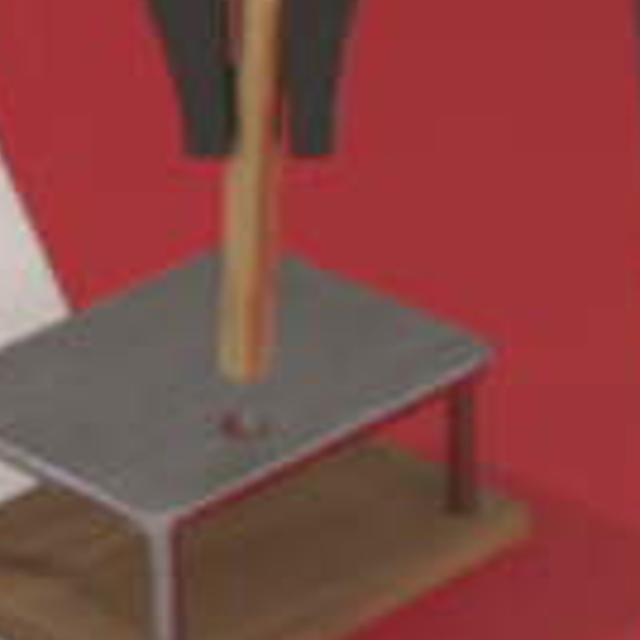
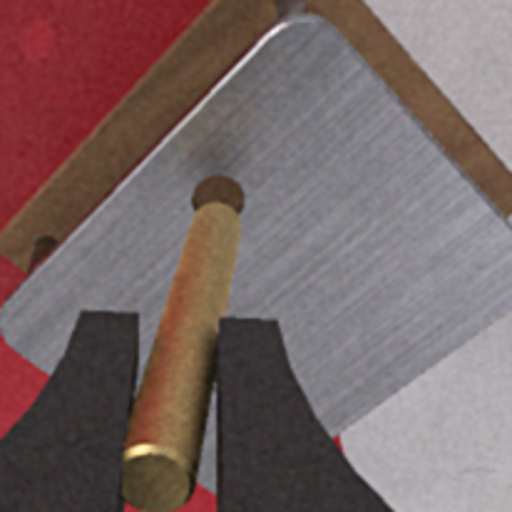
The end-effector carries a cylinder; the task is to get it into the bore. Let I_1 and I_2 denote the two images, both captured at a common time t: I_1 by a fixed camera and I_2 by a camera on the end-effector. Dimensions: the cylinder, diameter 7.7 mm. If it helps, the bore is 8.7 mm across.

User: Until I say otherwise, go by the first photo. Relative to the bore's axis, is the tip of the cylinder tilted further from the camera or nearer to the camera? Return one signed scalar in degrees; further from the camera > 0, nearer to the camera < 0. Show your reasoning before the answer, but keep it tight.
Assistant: Tip at (243, 369)
50 mm back along its center line: (257, 92)
If it were straight, that would be at (229, 71)
The difference has a component of 18.7 px nearer to the camera
At about 2.74 px/mm, that's 18.7 / 2.74 = 6.8 mm
Its rear end leans asin(6.8 / 50) = 8° that way, so its tip points further from the camera
=> 8
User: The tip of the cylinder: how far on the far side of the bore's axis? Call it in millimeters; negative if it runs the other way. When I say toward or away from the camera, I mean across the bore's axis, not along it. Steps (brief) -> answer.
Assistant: The first photo: tip at (243, 369), bore at (244, 426)
The second photo: tip at (216, 226), bore at (218, 200)
Let g be the gap along the axis, d the offset away from the first photo's camera, and s the offset to the right in the first photo
s ≈ 0.3 mm
In the first photo it looks 8.9 mm out along the axis: 0.88 g + 0.48 d = 8.9
In the second photo it looks 3.8 mm out along the axis: 0.43 g + 0.9 d + 0.04 s = 3.8
Solving: g = 10.6 mm, d = -0.8 mm
=> -0.8
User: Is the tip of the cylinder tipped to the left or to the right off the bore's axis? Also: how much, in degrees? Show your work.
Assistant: Tip at (243, 369)
50 mm back along its center line: (257, 92)
If it were straight, that would be at (229, 71)
The difference has a component of 26.6 px to the right
At about 6.68 px/mm, that's 26.6 / 6.68 = 4.0 mm
Its rear end leans asin(4.0 / 50) = 5° that way, so its tip points to the left
=> left, 5 degrees
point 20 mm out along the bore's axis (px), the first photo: (238, 313)
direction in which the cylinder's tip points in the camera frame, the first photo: [0.01, 0.72, 0.70]
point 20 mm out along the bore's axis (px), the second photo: (219, 261)
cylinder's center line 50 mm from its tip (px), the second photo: (177, 384)
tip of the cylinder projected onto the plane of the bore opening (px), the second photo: (216, 195)
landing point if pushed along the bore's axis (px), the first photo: (246, 429)
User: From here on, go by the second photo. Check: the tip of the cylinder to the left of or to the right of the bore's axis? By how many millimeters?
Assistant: left, 0.3 mm
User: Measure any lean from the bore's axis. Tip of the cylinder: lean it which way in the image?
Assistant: Left
